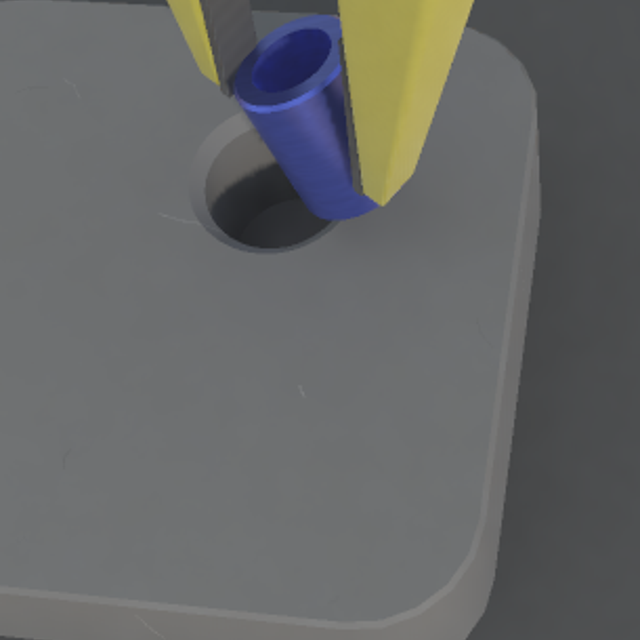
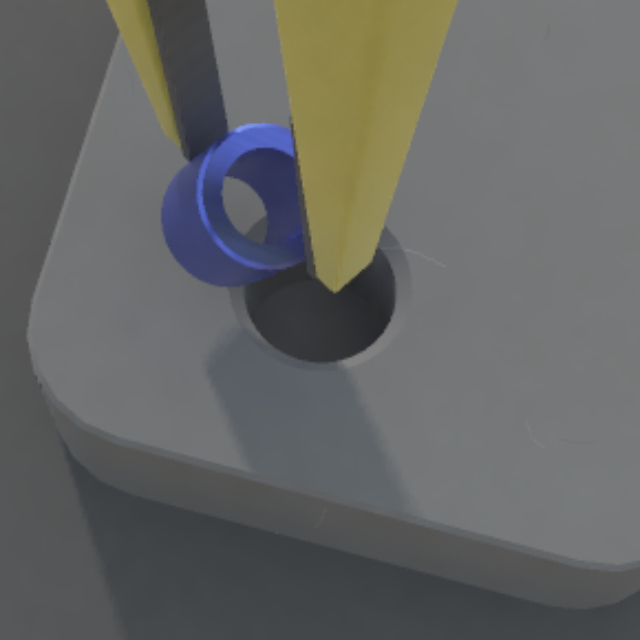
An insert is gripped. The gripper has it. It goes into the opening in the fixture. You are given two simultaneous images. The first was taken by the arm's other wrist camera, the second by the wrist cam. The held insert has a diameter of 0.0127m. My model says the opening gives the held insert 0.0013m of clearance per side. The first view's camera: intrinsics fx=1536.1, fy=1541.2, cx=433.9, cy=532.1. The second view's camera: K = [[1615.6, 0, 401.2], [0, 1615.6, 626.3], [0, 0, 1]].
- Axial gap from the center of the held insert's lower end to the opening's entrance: 4.8 mm
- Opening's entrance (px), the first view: (273, 177)
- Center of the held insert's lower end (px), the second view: (225, 220)
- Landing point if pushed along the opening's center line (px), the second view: (227, 242)
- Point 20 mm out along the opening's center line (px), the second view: (327, 191)
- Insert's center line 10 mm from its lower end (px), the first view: (314, 99)
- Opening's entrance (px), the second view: (320, 284)
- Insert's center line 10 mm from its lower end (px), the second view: (253, 204)
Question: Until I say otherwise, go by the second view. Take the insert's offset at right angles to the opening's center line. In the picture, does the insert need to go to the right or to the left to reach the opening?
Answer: It needs to go to the right.
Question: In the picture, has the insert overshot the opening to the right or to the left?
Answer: It has overshot to the left.
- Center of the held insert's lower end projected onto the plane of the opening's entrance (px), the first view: (365, 198)
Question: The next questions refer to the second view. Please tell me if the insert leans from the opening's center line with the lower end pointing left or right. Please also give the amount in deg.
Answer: Left, 16°
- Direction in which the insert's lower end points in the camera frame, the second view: [-0.35, -0.09, 0.93]
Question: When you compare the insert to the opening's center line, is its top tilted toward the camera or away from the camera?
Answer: Toward
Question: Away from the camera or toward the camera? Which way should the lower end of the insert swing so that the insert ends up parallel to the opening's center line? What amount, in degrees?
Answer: Toward, 17°
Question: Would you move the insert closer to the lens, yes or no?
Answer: Yes
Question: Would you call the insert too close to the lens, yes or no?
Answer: No
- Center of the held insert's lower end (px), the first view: (359, 172)
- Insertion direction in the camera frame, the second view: [-0.08, 0.20, 0.98]
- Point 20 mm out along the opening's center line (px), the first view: (234, 57)
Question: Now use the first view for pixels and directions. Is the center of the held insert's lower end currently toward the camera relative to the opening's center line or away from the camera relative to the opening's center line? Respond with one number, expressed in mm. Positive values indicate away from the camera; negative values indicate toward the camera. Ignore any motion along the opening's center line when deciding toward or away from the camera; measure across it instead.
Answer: -5.5
